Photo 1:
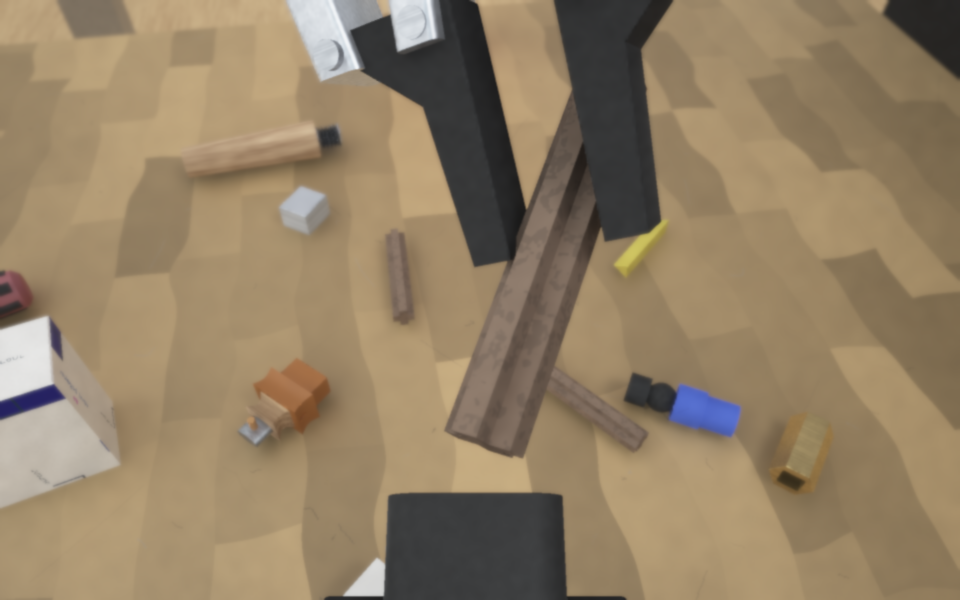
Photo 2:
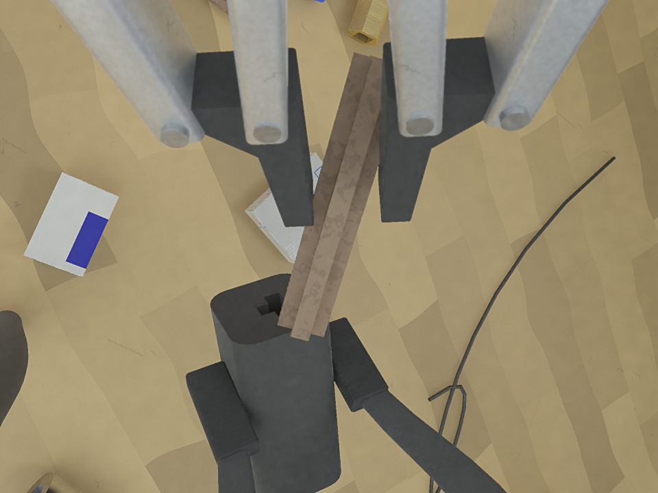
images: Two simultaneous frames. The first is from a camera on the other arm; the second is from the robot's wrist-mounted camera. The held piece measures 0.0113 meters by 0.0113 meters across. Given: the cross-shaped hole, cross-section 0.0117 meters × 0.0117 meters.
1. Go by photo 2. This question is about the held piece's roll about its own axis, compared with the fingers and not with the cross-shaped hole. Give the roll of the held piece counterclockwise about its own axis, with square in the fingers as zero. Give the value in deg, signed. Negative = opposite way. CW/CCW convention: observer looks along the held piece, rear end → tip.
-1

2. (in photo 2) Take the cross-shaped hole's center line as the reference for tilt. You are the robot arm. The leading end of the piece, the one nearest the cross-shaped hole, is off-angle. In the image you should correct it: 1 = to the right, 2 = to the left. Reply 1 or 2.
1

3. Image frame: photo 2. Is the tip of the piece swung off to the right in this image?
No.

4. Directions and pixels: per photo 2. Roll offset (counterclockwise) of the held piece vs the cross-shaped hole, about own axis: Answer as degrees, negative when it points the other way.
-30

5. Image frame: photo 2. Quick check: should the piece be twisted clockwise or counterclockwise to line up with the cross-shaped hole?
counterclockwise

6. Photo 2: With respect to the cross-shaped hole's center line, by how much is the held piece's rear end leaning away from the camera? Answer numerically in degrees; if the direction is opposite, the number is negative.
4

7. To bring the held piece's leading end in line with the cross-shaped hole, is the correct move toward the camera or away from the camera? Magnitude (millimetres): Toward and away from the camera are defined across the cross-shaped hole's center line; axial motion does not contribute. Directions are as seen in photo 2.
19.7 mm away

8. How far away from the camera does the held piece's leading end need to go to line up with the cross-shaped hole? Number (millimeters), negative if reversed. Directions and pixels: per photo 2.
19.7
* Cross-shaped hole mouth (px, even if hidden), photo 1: (494, 499)
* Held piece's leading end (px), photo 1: (482, 444)
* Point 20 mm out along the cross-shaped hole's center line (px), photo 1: (493, 381)
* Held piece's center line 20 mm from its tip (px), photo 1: (528, 316)
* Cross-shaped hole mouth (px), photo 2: (279, 303)
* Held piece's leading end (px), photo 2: (301, 326)
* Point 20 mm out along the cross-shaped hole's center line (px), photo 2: (270, 238)
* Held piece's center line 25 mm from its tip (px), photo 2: (329, 232)
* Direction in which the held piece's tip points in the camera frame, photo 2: [-0.27, 0.89, 0.38]
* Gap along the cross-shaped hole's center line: 5.9 mm
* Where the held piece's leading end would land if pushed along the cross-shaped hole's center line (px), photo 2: (303, 346)
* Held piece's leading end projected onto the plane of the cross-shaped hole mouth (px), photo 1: (482, 487)

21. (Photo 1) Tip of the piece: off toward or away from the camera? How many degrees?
Away, 3°

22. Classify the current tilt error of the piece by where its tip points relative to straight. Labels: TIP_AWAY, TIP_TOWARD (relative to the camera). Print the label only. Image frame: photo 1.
TIP_AWAY

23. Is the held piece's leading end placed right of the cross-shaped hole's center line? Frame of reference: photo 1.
No

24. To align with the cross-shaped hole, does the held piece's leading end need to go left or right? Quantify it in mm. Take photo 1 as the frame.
1.7 mm right
